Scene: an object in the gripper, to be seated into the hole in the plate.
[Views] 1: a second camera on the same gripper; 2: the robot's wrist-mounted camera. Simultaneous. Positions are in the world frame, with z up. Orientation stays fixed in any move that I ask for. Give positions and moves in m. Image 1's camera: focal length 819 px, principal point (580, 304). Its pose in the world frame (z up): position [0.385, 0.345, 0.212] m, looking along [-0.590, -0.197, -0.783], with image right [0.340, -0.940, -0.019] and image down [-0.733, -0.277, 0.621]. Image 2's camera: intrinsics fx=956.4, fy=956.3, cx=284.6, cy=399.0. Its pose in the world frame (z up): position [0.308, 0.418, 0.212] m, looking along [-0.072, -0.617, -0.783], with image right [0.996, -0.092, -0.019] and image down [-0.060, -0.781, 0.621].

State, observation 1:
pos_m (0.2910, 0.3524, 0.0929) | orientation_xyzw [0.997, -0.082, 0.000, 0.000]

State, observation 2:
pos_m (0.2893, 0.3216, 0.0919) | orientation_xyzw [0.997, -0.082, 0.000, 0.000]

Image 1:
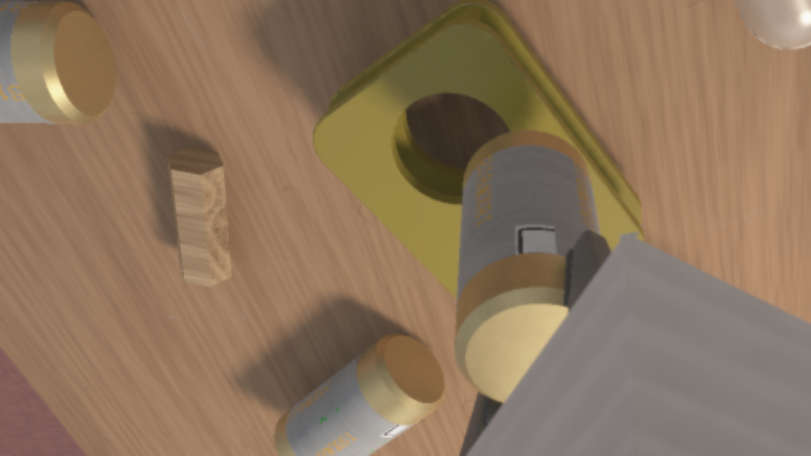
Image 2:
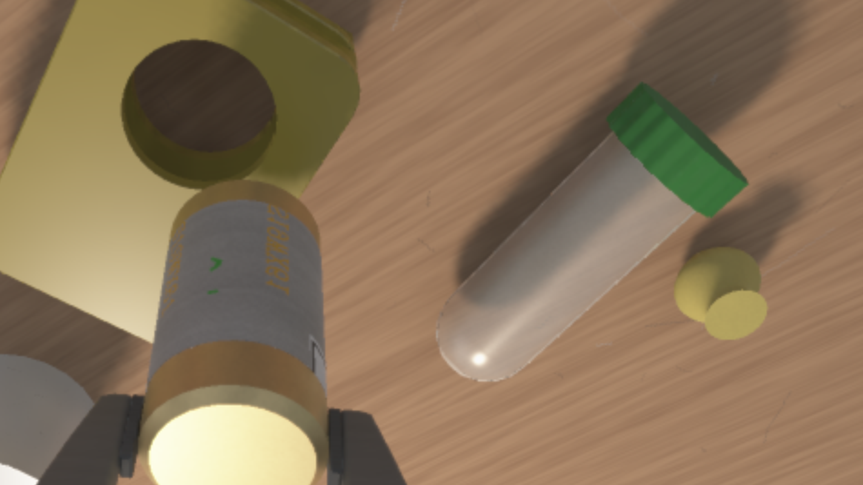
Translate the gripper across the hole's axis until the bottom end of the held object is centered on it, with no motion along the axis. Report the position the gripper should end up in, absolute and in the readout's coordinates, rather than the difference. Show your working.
Now at (0.2893, 0.3216, 0.0919)
Move by (-0.0083, 0.0181, 0.0000)
x: 0.2893 - 0.0083 = 0.2810
y: 0.3216 + 0.0181 = 0.3397
z: 0.0919 + 0.0000 = 0.0919
Answer: (0.2810, 0.3397, 0.0919)
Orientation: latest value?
[0.997, -0.082, 0.000, 0.000]
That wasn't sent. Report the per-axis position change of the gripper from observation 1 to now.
(-0.0017, -0.0308, -0.0010)
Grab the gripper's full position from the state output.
(0.2893, 0.3216, 0.0919)
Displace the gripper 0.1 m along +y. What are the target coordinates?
(0.2893, 0.4216, 0.0919)
